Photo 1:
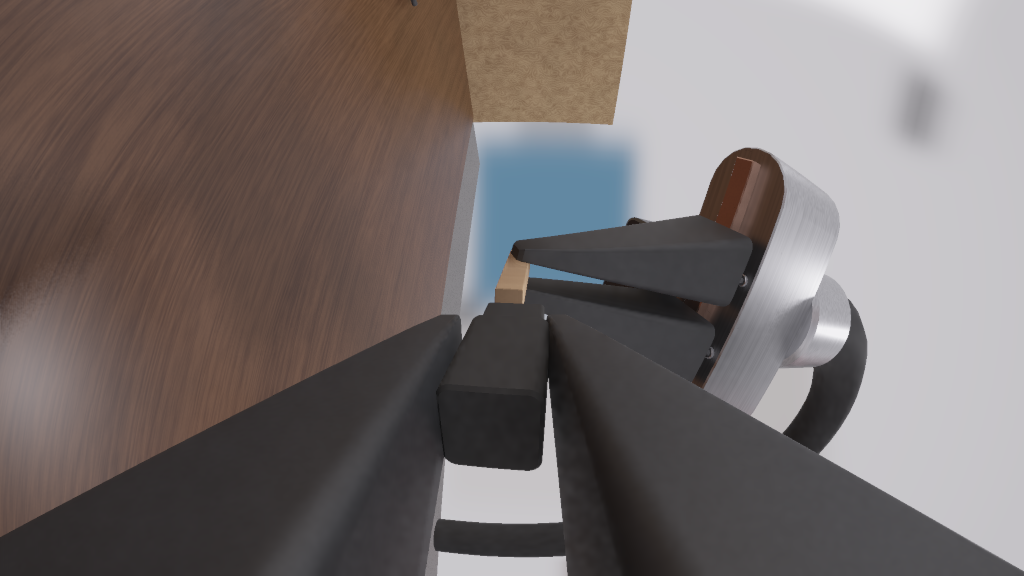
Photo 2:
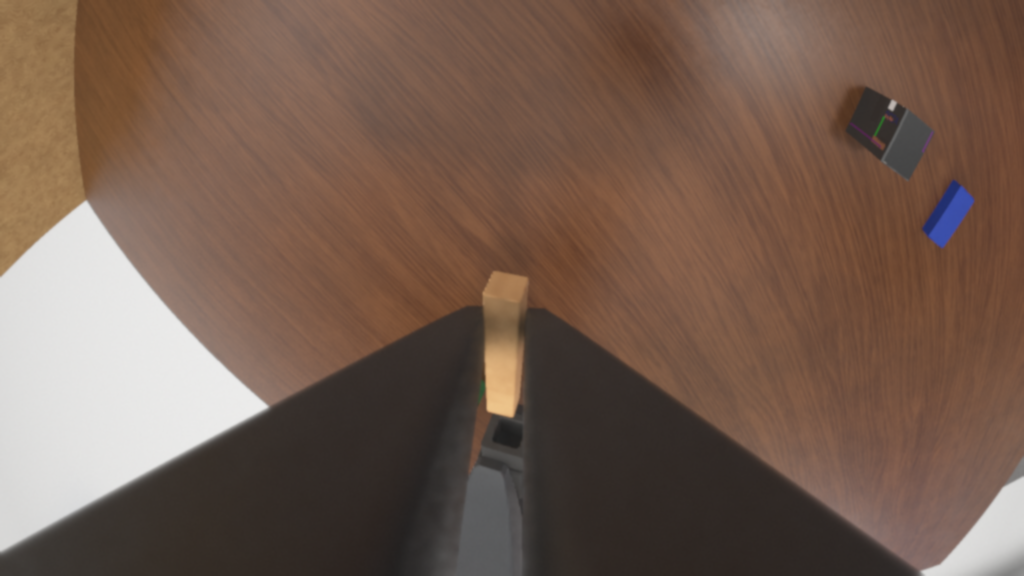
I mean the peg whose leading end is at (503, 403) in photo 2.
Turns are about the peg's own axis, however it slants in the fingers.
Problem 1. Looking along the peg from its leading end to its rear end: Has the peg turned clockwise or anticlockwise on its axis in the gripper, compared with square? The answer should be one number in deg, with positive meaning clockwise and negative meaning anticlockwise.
-13

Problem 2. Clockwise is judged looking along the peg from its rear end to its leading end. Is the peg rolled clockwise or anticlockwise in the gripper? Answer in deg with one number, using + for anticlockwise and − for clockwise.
-13
